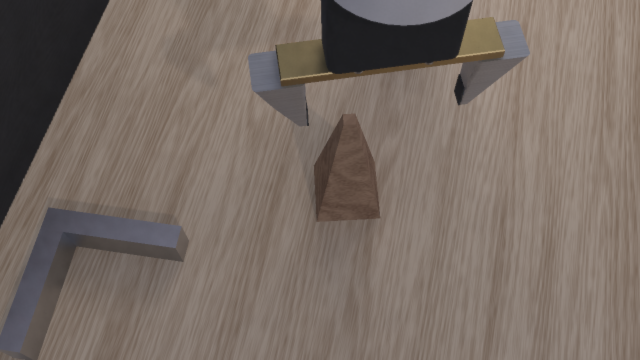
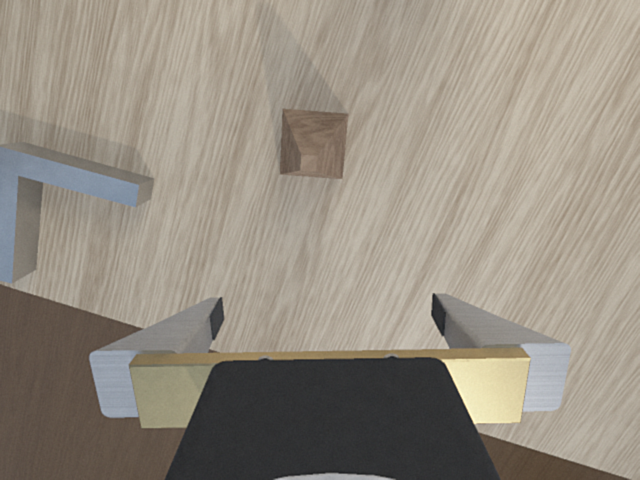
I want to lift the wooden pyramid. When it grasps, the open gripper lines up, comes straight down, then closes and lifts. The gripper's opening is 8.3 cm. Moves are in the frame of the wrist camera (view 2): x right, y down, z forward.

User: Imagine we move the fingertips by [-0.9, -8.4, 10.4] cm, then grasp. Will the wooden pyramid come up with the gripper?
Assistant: Yes.
